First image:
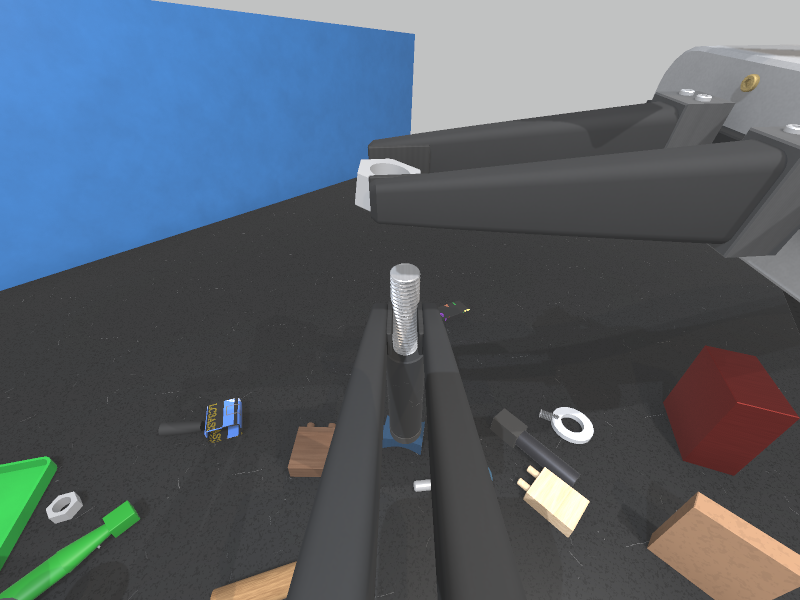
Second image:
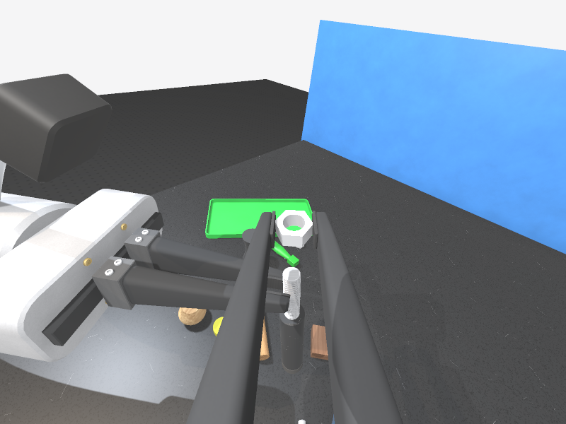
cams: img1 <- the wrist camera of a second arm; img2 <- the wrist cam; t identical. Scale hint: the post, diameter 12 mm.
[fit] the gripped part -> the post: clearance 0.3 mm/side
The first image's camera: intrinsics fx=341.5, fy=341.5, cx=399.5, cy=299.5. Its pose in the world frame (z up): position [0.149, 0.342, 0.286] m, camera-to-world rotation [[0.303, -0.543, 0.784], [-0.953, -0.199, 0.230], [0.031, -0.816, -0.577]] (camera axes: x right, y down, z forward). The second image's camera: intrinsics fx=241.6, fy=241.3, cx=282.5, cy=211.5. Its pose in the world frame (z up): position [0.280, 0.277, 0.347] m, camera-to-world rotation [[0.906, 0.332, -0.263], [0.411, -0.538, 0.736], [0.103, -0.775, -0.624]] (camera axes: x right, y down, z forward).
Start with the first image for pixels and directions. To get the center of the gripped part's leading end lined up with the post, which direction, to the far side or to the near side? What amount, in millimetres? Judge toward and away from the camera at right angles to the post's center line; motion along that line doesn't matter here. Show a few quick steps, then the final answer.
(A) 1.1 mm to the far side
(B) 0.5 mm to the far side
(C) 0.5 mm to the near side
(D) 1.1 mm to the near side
The first image: leading end at (385, 201), post at (405, 271)
The second image: leading end at (293, 233), post at (291, 273)
Let g be the gap along the axis, d the offset away from the first image's camera, and s the offset to the right in the first image
s ≈ -6.2 mm
In the first image it looks 22.9 mm out along the axis: 0.78 g + 0.62 d + 0.02 s = 22.9
In the second image it looks 1.5 mm across the axis (right is positive): 1.0 d - 0.07 s = 1.5
Solving: g = 28.7 mm, d = 1.1 mm
Answer: D
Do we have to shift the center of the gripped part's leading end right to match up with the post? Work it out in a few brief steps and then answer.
Leading end at (385, 201), post at (405, 271)
Gap along the axis ≈ 28.5 mm
Pushed straight on, it lands at (388, 270)
Its miss has a component of 16.2 px left
Scale that way ≈ 2.6 px/mm
Offset = 16.2 / 2.6 = 6.2 mm
Answer: Yes
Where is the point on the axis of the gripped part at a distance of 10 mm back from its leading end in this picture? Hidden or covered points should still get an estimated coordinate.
(390, 172)
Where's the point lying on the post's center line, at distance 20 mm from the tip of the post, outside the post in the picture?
(404, 226)
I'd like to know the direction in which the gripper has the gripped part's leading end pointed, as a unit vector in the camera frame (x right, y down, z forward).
[-0.17, 0.73, 0.66]
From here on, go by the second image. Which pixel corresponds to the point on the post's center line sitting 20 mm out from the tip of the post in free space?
(291, 251)
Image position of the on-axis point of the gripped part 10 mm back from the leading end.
(293, 222)
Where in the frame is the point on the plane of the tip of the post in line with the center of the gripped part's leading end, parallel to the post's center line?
(293, 266)
